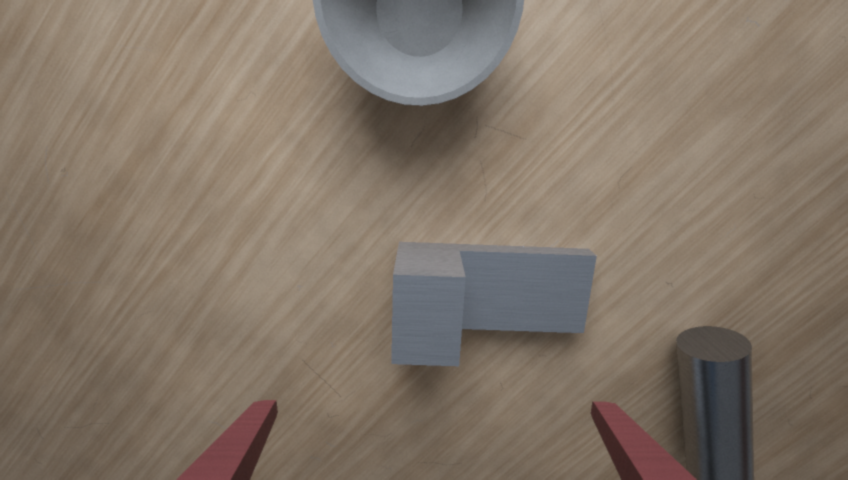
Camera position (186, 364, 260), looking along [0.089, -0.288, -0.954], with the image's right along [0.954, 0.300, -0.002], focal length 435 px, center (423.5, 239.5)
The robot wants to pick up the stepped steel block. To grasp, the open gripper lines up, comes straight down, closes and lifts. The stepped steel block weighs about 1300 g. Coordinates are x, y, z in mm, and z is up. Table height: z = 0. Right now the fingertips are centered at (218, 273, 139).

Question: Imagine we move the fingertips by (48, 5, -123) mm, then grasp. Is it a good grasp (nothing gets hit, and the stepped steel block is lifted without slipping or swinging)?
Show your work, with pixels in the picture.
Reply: Open fingertips: (421, 283) and (593, 284)
Their height above the table: 16 mm
Way in: a finger hits the stepped steel block at (421, 317).
Answer: No

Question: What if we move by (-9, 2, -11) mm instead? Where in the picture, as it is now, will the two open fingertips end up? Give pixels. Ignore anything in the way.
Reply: (264, 373) and (559, 375)
